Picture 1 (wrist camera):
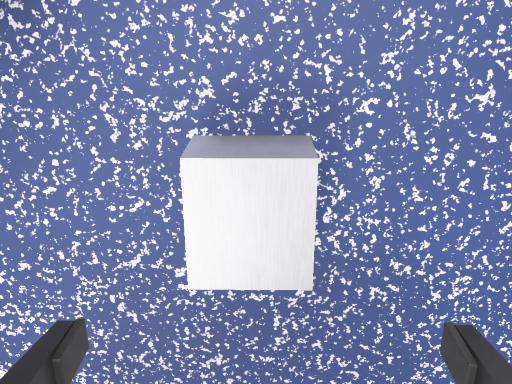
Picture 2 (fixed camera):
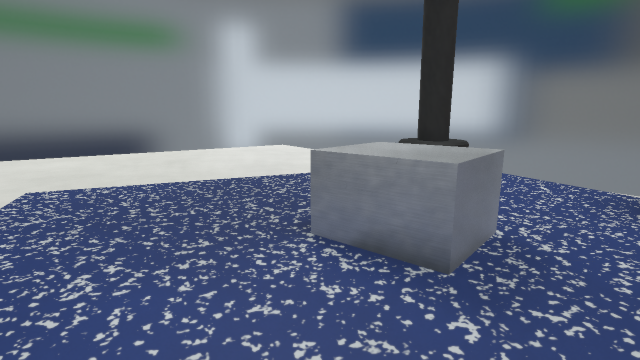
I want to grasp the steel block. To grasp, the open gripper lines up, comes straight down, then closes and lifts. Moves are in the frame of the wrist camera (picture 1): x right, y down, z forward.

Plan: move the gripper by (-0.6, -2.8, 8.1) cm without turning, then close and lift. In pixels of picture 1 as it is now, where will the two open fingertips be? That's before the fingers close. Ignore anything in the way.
(137, 219) and (359, 220)

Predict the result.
It's held firmly, and lifts cleanly.
